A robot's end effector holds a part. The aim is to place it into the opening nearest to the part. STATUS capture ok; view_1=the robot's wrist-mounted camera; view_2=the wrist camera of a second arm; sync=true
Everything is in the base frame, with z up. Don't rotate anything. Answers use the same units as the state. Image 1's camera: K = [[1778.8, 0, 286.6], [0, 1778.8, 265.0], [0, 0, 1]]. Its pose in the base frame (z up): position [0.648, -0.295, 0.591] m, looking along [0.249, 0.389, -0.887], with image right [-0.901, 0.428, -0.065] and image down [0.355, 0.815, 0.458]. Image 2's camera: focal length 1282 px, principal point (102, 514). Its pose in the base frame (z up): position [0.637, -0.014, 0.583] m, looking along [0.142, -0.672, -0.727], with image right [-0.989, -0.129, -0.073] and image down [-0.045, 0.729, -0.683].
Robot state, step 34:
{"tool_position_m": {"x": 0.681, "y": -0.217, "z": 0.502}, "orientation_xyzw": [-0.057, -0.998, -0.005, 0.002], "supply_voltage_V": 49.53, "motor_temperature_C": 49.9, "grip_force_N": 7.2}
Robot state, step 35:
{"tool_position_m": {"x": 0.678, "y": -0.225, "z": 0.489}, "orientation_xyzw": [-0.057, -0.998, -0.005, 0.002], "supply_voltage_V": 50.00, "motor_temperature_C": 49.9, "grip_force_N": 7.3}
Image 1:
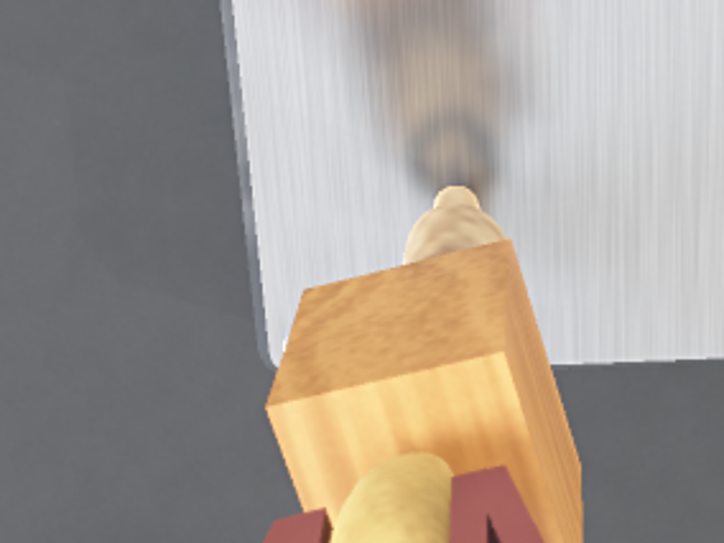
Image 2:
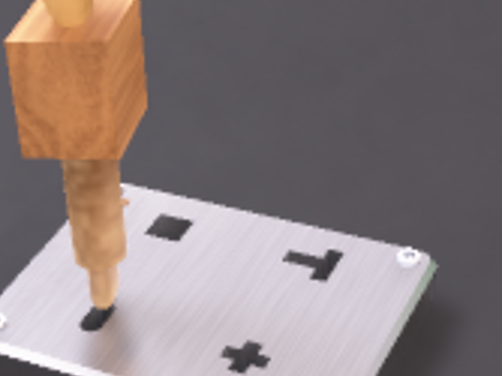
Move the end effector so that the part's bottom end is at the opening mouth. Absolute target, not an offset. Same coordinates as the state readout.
{"x": 0.679, "y": -0.221, "z": 0.487}

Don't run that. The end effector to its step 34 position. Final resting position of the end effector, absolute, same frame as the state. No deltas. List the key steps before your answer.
Now at {"x": 0.678, "y": -0.225, "z": 0.489}
Move by {"x": 0.003, "y": 0.008, "z": 0.013}
x: 0.678 + 0.003 = 0.681
y: -0.225 + 0.008 = -0.217
z: 0.489 + 0.013 = 0.502
So: {"x": 0.681, "y": -0.217, "z": 0.502}
